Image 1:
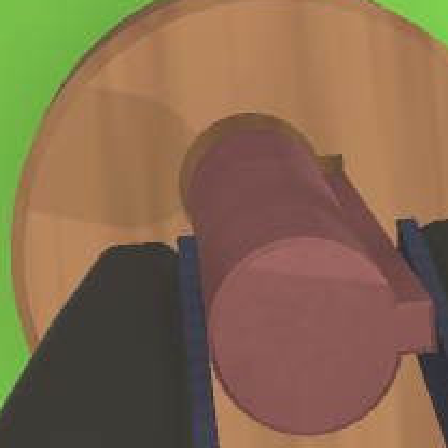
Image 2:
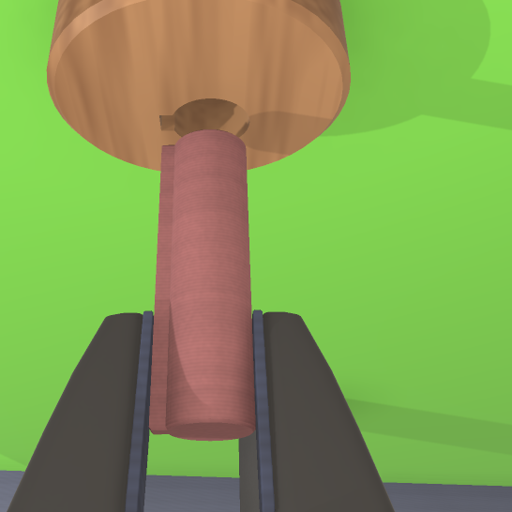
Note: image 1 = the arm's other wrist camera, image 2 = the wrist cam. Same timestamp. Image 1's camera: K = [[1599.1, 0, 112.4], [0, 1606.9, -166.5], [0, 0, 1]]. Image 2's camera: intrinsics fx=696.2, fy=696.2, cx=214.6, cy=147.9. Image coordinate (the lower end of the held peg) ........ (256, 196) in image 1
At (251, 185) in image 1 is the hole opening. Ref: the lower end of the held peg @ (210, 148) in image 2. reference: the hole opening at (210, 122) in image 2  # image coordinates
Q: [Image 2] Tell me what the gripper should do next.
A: It's lined up and straight, so guide it straight in.
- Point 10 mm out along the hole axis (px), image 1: (257, 205)
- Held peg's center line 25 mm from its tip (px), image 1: (276, 253)
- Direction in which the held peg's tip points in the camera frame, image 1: [0.02, 0.03, 1.00]
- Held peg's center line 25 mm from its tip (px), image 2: (210, 271)
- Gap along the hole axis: 6.1 mm
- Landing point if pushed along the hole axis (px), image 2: (210, 122)
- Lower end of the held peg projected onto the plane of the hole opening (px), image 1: (252, 185)
